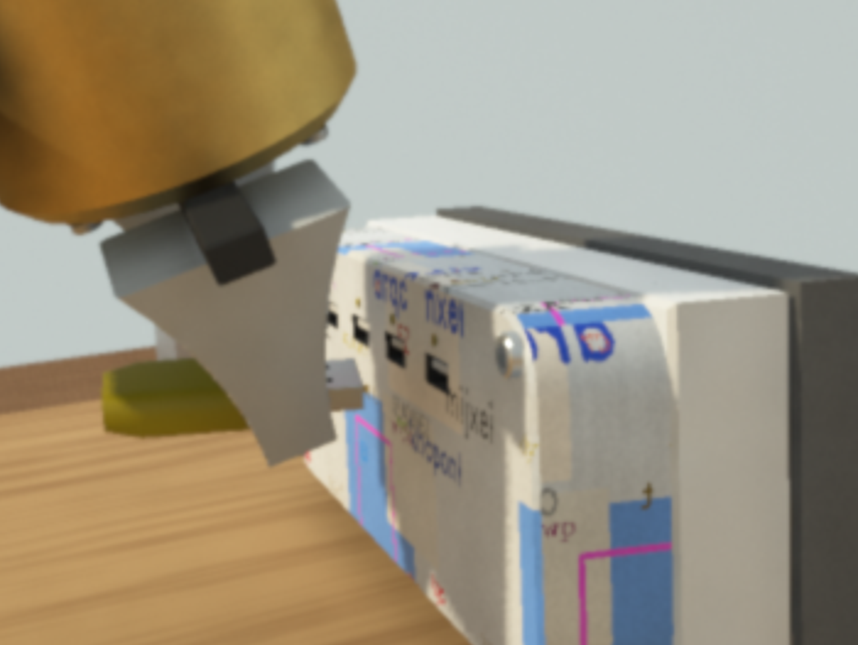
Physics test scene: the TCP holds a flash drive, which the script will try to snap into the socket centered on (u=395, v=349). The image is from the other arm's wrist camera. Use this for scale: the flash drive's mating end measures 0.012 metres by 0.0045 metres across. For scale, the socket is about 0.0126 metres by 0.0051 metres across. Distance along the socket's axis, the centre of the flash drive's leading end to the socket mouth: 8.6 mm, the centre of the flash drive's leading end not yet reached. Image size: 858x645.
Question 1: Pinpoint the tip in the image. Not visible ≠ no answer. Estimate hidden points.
(359, 383)

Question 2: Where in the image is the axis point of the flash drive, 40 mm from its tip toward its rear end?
(122, 400)

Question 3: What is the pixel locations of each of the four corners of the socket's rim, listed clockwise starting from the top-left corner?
(385, 330), (404, 340), (405, 370), (386, 358)

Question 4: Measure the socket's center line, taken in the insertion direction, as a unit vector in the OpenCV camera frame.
[0.98, -0.08, 0.18]

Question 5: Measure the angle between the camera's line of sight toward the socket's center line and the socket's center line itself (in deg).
75 degrees

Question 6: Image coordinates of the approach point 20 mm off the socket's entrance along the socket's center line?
(283, 359)

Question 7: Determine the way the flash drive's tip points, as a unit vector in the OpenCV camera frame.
[1.00, -0.07, 0.06]

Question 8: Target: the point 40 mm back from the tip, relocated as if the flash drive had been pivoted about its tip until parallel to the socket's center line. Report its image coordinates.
(123, 405)

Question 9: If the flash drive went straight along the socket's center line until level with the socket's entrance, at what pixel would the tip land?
(408, 378)

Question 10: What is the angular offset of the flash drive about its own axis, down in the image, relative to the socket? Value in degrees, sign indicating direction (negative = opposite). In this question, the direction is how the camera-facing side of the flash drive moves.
13

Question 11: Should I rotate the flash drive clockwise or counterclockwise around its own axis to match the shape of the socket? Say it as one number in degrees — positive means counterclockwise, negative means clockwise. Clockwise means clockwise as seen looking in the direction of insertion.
13

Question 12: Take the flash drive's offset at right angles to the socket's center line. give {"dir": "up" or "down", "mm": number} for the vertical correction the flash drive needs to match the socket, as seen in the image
{"dir": "up", "mm": 5.2}

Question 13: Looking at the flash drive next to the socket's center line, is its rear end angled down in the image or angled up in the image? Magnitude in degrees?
Up, 1 degree

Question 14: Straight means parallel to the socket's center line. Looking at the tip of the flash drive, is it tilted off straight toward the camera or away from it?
Toward

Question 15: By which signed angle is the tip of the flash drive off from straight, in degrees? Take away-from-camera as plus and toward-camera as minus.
-7°

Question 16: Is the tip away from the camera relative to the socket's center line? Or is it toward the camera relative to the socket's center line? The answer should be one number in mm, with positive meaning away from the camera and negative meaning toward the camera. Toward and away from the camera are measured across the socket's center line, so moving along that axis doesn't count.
-6.9

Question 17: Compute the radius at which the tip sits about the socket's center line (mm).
8.6 mm

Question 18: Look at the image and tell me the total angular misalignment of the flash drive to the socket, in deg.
7 degrees
